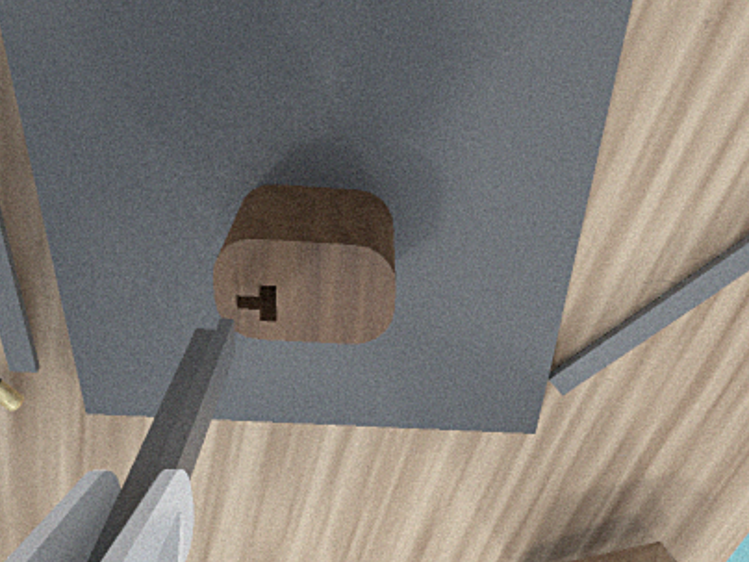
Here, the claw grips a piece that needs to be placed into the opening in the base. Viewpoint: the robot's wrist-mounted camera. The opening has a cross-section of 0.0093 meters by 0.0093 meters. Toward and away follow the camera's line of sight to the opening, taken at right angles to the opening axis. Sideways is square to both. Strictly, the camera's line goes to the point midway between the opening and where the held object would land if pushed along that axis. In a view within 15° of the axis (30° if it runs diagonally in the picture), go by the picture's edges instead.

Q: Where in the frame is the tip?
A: (215, 334)
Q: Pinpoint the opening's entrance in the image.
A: (256, 303)
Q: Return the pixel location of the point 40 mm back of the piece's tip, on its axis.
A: (169, 446)
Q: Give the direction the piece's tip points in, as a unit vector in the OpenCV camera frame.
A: [-0.01, -0.59, 0.81]
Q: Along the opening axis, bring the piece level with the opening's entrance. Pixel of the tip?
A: (228, 300)
